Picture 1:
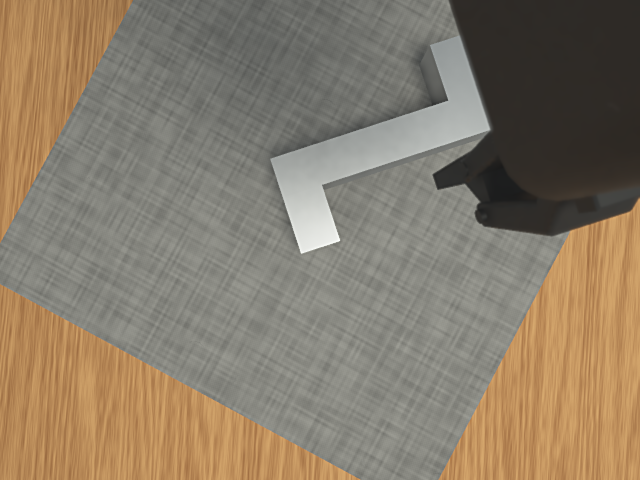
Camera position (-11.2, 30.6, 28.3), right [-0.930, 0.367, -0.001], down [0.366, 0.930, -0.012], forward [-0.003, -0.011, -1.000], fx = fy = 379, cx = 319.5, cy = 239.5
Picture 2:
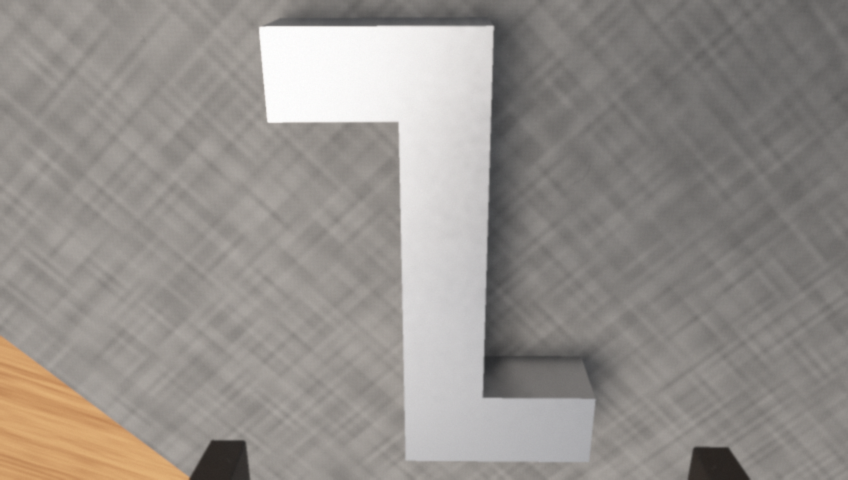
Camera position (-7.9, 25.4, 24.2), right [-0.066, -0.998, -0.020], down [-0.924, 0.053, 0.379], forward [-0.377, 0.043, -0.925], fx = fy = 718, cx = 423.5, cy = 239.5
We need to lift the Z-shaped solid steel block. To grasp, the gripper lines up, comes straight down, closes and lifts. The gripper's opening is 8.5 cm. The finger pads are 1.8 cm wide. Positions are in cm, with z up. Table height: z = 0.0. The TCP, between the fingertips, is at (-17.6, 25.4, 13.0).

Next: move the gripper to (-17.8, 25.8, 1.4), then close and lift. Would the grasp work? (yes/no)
yes

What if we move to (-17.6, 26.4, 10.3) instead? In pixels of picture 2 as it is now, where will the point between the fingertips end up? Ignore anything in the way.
(420, 400)
